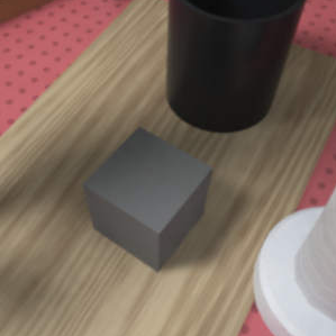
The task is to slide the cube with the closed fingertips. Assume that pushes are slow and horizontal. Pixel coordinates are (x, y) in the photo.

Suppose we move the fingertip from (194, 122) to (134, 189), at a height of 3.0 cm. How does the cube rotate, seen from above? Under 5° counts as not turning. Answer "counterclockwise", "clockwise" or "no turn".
counterclockwise
